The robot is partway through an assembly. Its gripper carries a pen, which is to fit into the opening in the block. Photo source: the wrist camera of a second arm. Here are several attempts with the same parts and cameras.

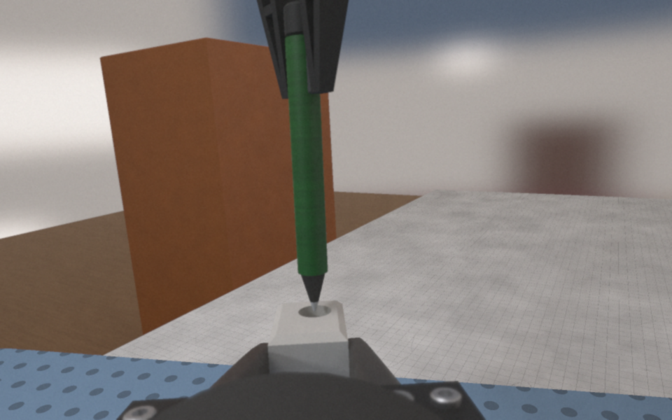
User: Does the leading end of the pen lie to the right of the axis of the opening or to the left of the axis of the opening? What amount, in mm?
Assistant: 0.0 mm

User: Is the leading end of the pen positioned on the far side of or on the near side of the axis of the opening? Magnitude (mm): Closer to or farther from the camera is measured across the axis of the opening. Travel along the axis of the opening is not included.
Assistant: 0.0 mm
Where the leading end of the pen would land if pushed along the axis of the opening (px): [314, 311]

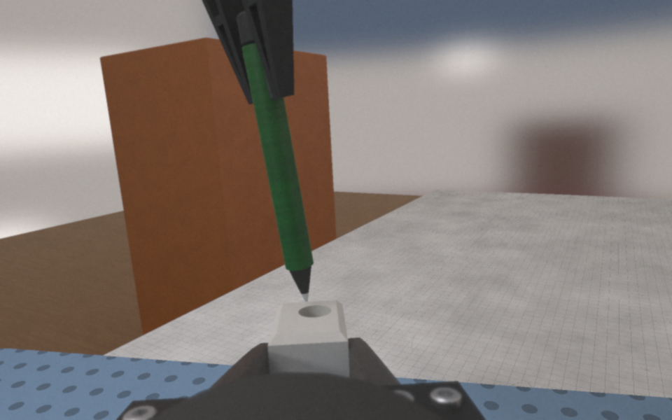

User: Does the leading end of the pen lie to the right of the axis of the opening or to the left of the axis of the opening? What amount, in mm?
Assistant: Left, 2.8 mm

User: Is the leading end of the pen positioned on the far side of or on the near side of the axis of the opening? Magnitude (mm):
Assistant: Far side, 10.0 mm
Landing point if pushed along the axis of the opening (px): [306, 301]

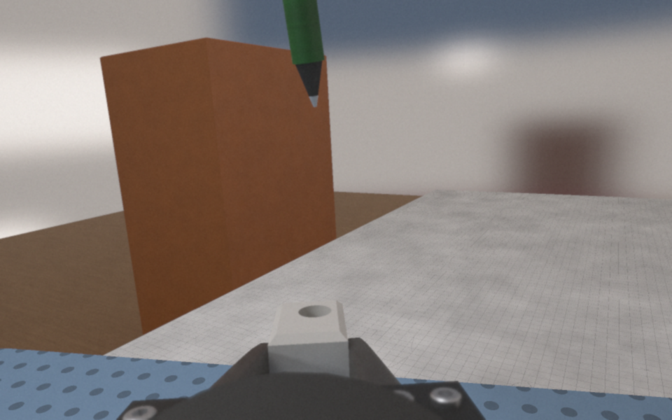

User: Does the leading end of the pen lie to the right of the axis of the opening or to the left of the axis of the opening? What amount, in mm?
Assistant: Right, 3.4 mm

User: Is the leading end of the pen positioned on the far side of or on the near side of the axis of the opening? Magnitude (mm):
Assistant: Far side, 2.3 mm
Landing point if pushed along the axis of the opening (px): [324, 308]
